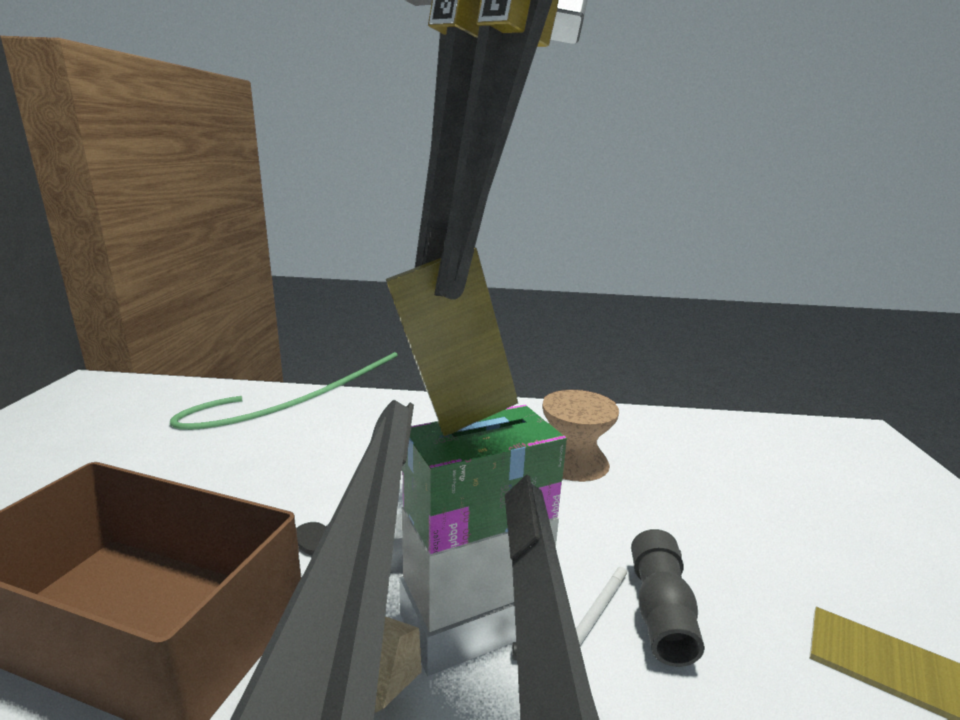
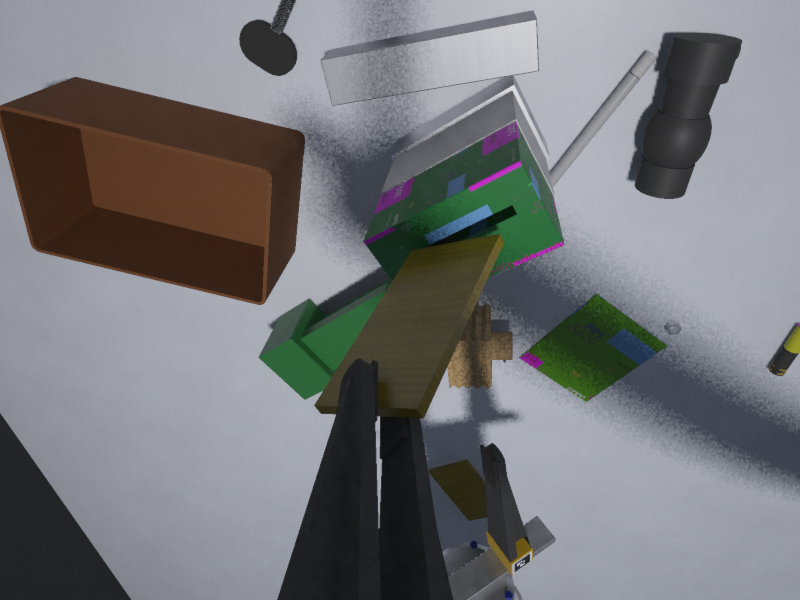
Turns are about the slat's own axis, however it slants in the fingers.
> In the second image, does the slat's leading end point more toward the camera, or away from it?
Away
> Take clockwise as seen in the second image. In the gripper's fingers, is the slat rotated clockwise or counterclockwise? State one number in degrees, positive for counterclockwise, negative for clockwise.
-22
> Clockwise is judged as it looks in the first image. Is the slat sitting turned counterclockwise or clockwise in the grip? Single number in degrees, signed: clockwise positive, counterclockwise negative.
22
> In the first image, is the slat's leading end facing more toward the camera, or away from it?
Away
